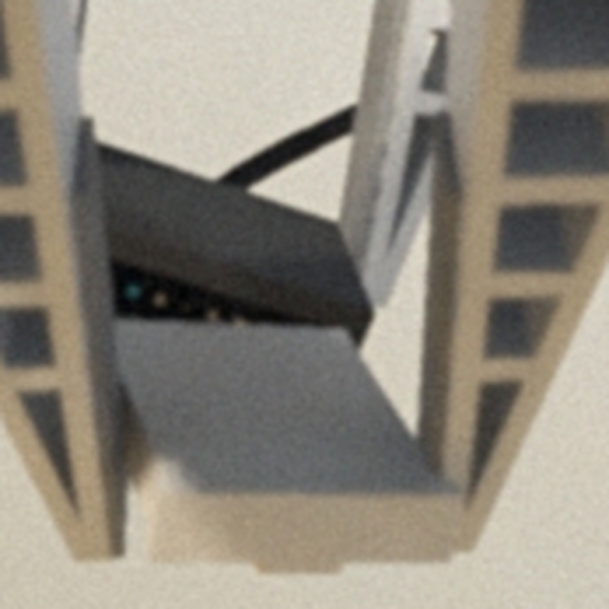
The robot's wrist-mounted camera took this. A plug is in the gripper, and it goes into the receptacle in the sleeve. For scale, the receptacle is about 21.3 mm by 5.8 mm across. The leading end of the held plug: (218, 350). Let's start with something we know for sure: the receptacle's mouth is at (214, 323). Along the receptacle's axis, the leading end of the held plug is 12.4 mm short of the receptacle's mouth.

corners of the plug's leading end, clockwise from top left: (98, 317), (342, 327), (332, 382), (91, 374)
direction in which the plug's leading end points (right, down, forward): [-0.26, -0.52, 0.82]
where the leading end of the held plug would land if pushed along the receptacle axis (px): (205, 294)

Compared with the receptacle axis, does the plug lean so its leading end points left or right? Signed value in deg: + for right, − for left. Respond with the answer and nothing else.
-7

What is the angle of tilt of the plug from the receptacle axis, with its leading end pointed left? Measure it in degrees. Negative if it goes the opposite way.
+7

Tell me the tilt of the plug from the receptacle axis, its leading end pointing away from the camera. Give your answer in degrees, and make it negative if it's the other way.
-5

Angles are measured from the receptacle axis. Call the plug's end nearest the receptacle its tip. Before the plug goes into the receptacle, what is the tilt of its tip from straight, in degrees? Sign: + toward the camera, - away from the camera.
+5°

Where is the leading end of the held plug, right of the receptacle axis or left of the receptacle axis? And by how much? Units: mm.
0.2 mm left

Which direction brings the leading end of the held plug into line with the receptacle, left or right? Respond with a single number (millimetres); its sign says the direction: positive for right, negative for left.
+0.2

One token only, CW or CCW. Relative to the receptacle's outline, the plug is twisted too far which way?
CCW

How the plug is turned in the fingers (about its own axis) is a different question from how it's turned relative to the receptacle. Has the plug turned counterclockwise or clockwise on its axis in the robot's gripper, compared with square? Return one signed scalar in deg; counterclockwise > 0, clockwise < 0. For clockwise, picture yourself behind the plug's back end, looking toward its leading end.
-10

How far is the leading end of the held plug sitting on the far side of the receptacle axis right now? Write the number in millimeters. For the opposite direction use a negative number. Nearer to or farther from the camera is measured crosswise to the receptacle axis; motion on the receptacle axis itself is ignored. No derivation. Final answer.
-2.8
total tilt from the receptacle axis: 8 degrees
